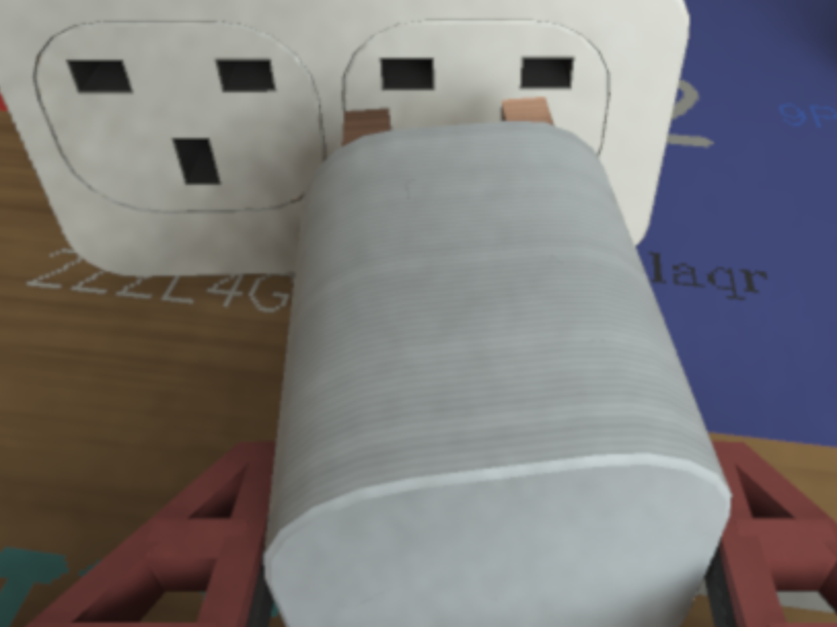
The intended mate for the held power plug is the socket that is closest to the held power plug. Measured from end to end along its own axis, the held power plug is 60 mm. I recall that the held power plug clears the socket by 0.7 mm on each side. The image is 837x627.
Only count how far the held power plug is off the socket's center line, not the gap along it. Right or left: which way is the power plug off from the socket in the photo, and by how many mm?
Left, 4.7 mm
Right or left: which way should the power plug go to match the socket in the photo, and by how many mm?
Right, 4.7 mm
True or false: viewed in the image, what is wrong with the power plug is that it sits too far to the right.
False
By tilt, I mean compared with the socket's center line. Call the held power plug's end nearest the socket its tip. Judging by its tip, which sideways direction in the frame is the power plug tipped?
Left
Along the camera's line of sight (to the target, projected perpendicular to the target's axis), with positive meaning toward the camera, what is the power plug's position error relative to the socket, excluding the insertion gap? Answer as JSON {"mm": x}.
{"mm": 1.9}
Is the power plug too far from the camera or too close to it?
Too close to the camera, by 1.9 mm.
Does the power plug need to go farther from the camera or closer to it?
Farther from the camera, by 1.9 mm.
